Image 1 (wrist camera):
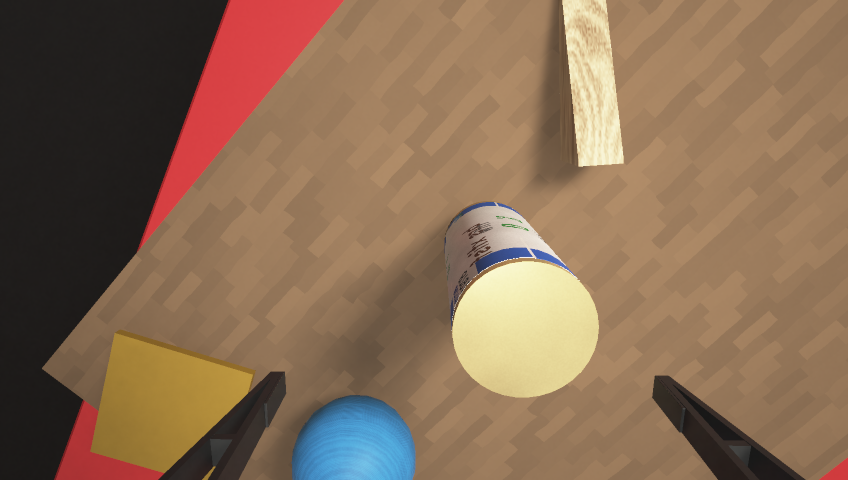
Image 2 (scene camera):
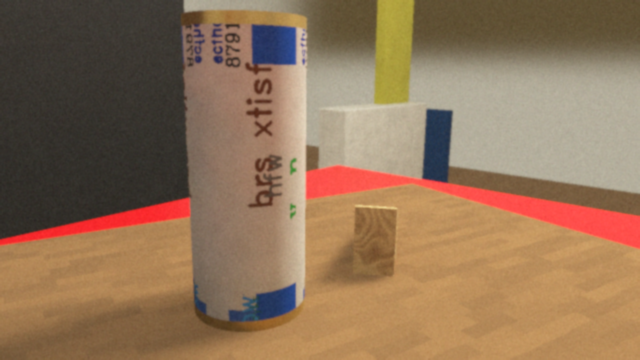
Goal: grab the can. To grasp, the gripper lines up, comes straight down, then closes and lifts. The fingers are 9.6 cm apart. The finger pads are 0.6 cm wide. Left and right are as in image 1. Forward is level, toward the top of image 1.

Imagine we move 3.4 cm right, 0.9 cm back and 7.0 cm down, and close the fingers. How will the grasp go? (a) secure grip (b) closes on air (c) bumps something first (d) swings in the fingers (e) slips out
a
